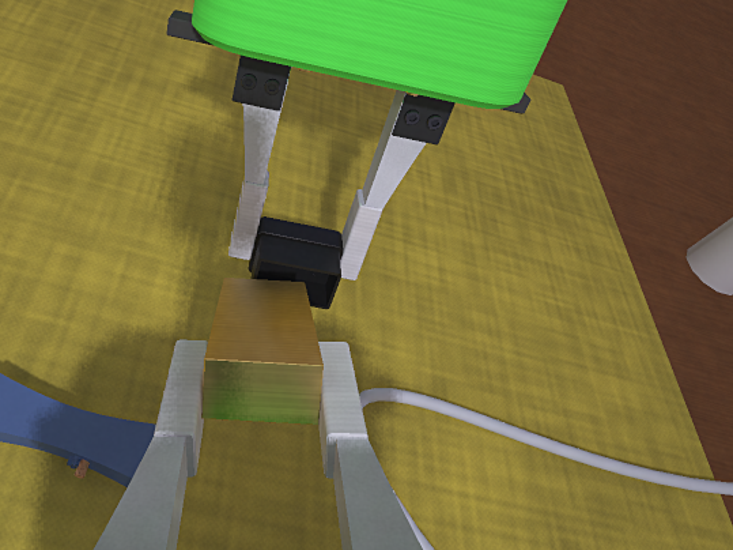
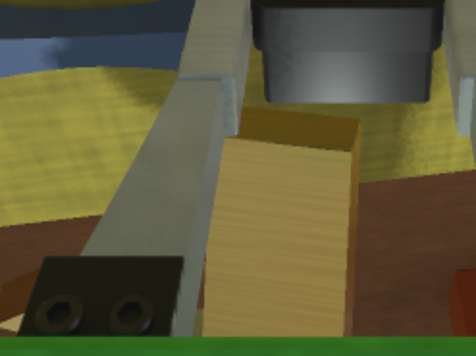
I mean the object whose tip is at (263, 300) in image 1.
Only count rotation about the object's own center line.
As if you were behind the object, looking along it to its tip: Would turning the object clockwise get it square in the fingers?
no

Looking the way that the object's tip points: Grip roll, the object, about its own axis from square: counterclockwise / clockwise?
clockwise

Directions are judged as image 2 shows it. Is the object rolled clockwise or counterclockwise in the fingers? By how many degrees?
counterclockwise, 3°
